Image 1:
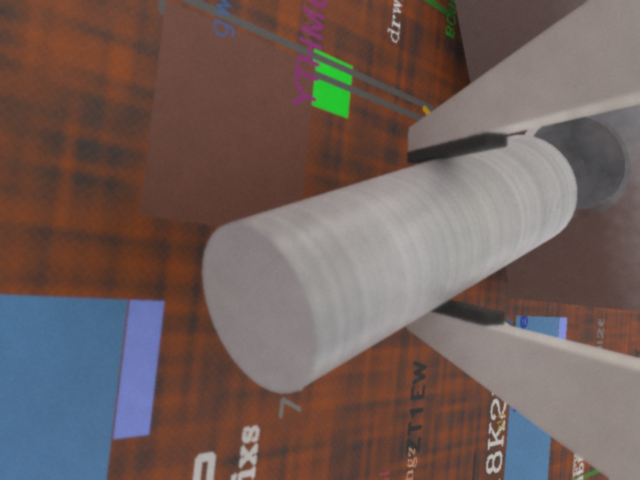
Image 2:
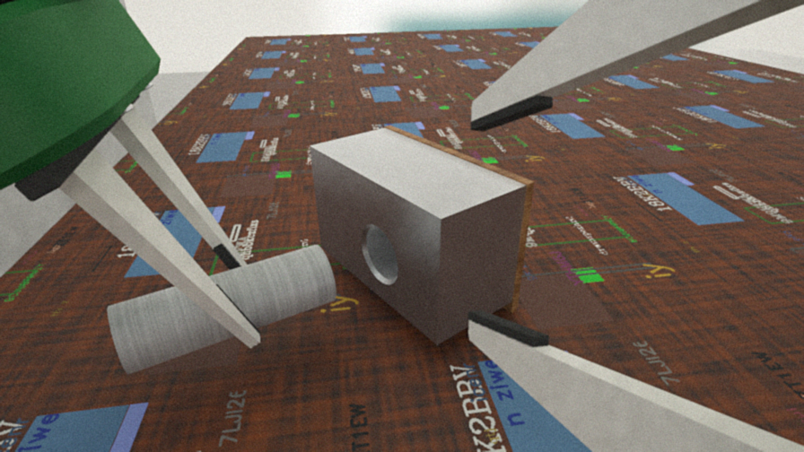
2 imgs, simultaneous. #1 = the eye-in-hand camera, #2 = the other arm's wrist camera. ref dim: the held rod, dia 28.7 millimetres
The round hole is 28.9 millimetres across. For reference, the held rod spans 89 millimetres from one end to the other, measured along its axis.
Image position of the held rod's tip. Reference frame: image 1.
(521, 190)

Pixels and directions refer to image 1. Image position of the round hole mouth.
(570, 165)

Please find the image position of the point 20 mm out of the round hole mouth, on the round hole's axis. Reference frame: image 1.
(540, 187)

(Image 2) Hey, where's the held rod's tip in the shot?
(323, 272)

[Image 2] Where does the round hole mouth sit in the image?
(378, 254)

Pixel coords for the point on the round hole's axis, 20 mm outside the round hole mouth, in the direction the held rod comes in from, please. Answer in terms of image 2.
(345, 268)

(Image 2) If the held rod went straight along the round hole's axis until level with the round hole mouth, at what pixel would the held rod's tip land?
(375, 252)

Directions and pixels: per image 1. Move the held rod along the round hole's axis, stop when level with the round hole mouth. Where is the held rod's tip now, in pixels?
(569, 156)

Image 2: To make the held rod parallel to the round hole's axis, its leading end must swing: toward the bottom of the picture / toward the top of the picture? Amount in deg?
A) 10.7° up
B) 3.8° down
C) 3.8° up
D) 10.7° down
C

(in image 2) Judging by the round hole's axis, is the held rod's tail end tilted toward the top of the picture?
Yes

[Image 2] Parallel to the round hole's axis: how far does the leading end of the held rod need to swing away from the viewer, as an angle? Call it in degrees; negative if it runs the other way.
5.5

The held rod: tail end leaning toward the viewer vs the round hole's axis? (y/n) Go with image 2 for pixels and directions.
No

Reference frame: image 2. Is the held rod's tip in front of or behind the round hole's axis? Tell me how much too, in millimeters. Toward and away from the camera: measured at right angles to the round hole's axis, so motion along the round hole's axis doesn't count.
Behind, 2.1 mm

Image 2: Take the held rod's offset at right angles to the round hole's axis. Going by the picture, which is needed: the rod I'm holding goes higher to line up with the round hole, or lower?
lower

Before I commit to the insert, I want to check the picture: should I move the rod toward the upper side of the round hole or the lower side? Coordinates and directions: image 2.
Move it toward the lower side in the picture.
